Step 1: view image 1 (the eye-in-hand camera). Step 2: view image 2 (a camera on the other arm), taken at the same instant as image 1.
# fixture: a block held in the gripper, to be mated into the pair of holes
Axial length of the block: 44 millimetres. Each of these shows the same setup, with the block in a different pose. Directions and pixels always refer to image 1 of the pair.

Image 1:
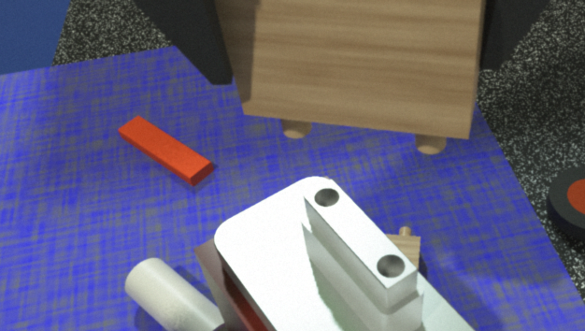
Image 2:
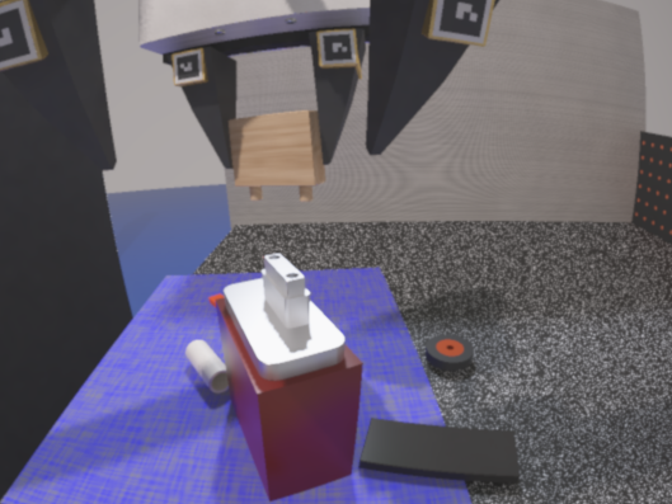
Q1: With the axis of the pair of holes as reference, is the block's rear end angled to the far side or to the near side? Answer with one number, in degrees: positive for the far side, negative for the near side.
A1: +2
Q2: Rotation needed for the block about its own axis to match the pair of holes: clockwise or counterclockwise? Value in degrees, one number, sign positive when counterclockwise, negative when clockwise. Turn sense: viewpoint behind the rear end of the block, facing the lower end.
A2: -41
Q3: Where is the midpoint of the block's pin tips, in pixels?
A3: (362, 137)
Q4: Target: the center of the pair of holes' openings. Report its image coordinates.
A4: (357, 230)
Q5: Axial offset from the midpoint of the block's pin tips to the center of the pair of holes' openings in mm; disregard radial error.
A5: 39 mm

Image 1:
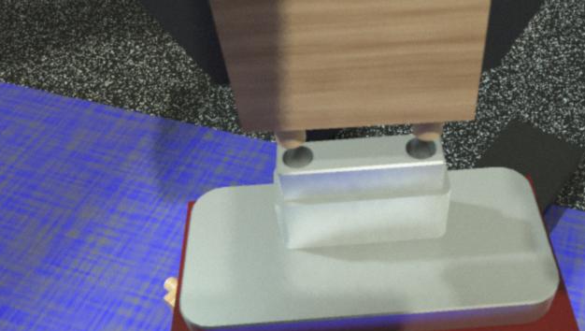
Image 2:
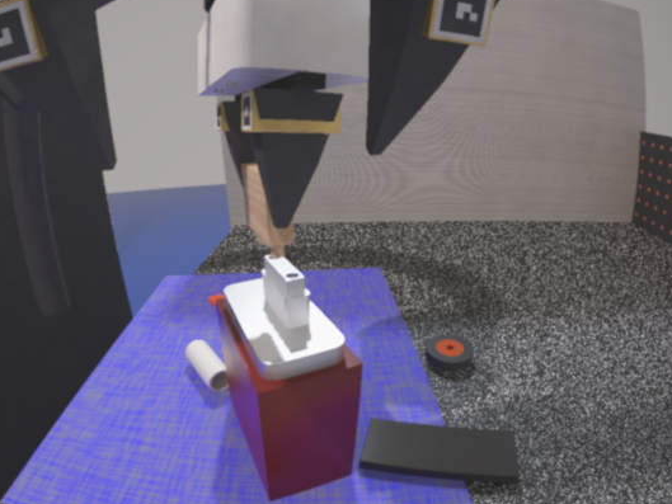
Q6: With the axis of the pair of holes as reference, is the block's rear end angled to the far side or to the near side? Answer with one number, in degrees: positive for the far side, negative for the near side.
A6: +1
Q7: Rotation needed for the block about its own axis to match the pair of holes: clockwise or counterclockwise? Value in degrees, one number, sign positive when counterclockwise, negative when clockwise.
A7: +1
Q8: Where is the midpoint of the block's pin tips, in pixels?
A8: (359, 136)
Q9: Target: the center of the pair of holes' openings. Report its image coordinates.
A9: (359, 152)
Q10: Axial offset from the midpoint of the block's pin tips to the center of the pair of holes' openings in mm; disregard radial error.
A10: 12 mm
